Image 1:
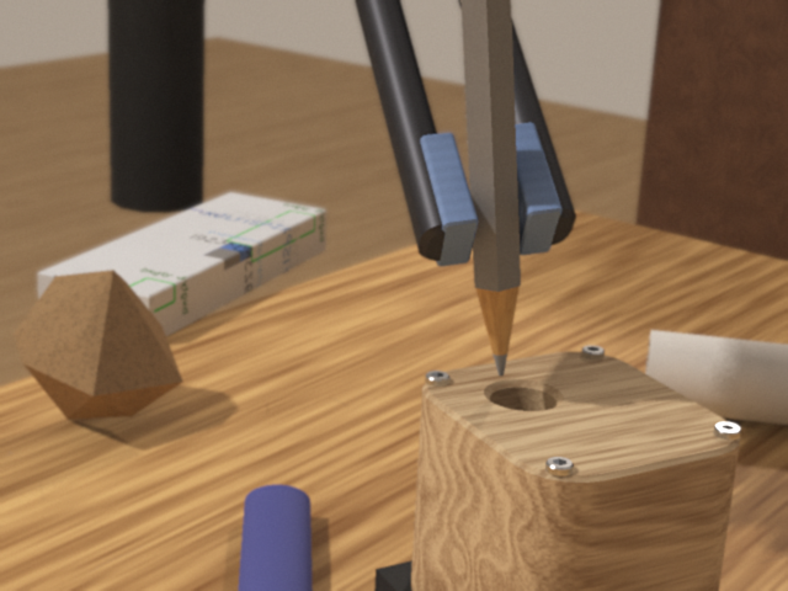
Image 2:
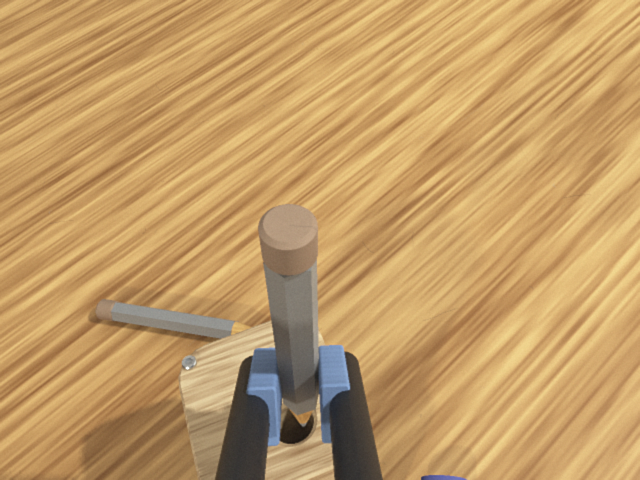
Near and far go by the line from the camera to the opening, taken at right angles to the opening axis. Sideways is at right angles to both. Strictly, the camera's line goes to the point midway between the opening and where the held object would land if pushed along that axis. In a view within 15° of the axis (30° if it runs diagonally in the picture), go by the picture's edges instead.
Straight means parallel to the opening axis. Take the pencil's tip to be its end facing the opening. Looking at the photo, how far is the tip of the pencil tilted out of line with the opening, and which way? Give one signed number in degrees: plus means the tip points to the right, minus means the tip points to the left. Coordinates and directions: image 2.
-7°
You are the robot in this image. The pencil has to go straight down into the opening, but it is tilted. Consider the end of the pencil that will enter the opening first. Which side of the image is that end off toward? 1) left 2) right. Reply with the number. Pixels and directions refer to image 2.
1
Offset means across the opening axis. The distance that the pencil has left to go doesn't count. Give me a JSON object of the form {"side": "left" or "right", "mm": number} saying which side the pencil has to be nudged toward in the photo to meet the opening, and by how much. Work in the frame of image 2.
{"side": "left", "mm": 2.8}
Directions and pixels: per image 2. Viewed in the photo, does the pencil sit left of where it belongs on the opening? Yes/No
No
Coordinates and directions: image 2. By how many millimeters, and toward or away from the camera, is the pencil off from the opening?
4.4 mm toward the camera.
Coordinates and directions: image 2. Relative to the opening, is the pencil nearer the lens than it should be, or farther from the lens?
Nearer
